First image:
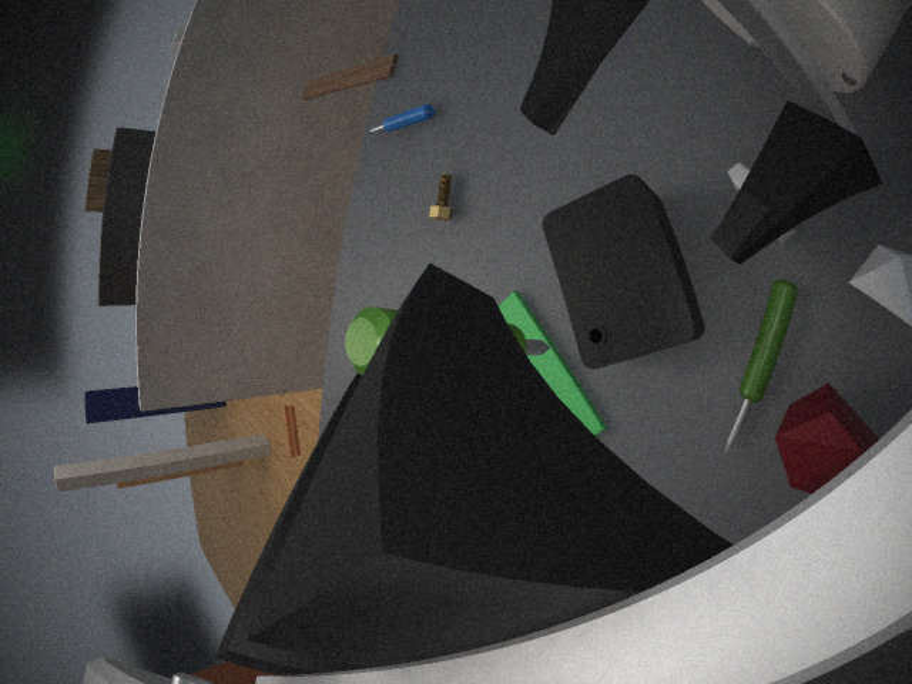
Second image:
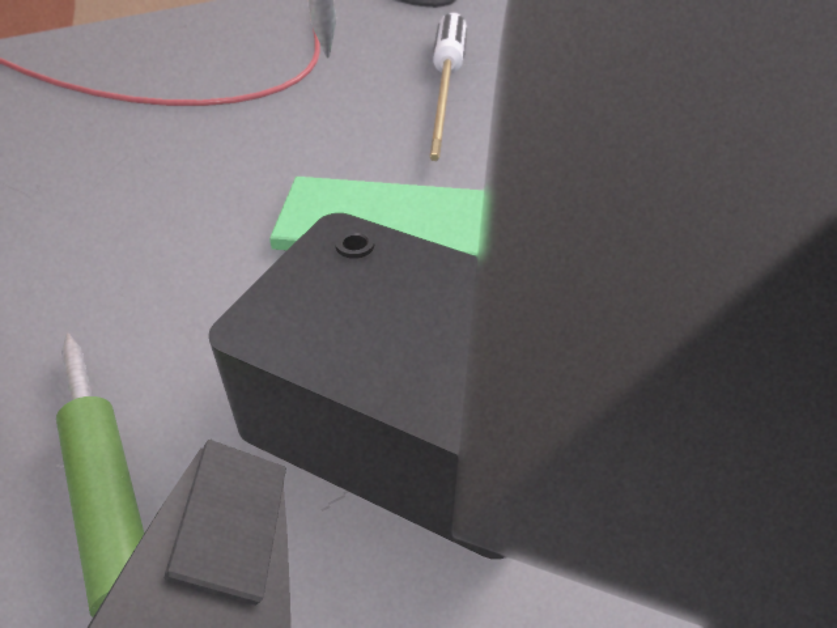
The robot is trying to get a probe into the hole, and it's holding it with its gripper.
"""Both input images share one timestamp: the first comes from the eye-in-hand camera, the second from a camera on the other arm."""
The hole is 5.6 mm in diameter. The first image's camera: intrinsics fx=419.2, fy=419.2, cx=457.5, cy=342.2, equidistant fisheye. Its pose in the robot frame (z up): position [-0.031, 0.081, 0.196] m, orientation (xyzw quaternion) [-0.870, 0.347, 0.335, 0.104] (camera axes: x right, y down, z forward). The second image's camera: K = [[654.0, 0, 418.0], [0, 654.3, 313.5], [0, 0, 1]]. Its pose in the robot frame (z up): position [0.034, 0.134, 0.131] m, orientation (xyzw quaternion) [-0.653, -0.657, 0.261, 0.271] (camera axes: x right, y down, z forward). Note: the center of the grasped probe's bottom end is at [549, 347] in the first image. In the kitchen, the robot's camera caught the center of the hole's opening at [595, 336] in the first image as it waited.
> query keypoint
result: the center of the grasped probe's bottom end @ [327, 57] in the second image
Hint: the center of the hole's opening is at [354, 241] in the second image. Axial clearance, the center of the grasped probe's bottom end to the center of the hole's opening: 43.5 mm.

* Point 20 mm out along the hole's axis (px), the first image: [575, 338]
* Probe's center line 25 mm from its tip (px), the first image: [512, 346]
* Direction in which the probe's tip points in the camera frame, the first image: [0.58, 0.02, 0.82]
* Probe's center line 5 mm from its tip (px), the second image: [324, 31]
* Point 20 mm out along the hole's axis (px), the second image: [349, 167]
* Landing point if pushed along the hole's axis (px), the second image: [343, 240]
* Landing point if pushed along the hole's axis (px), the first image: [599, 341]
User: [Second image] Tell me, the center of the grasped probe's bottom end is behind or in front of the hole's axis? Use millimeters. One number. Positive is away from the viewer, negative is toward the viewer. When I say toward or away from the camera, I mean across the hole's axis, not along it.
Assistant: 1
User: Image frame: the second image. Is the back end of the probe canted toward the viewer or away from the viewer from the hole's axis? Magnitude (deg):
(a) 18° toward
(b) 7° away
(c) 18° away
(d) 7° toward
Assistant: d
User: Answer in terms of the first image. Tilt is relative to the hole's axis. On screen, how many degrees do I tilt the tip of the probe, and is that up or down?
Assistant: 4°, up
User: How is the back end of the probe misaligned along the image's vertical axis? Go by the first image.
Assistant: Tilted up
